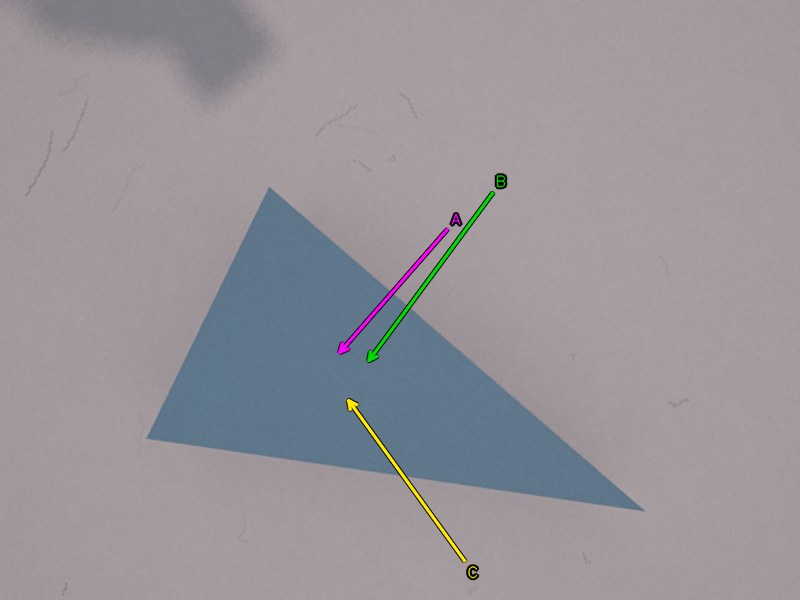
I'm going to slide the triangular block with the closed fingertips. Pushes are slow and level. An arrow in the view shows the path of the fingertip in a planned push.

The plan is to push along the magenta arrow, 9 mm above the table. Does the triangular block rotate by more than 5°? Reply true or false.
true
